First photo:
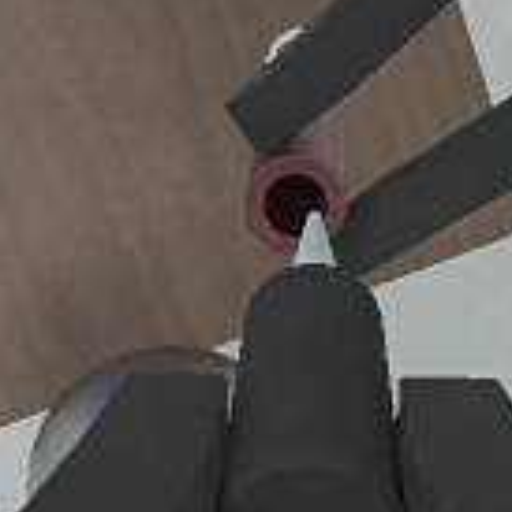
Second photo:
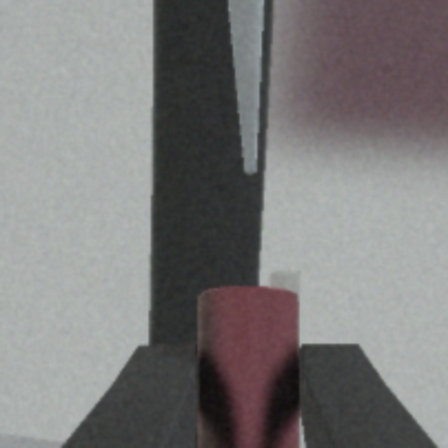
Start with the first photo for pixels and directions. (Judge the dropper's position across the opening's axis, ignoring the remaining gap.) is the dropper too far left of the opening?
no
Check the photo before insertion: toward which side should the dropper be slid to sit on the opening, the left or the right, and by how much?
The left, 3 mm
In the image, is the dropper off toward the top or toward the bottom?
Top
